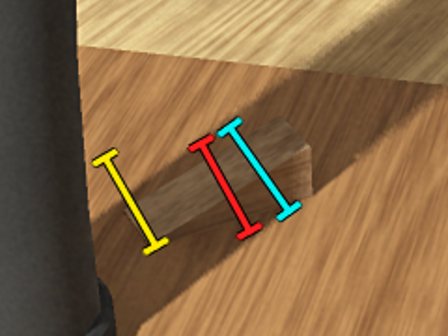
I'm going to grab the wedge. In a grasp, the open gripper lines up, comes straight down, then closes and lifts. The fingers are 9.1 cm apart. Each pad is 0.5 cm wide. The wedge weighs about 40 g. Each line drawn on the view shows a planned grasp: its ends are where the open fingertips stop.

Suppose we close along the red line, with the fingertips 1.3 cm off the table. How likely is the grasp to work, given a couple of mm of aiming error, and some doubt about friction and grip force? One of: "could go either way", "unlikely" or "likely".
likely
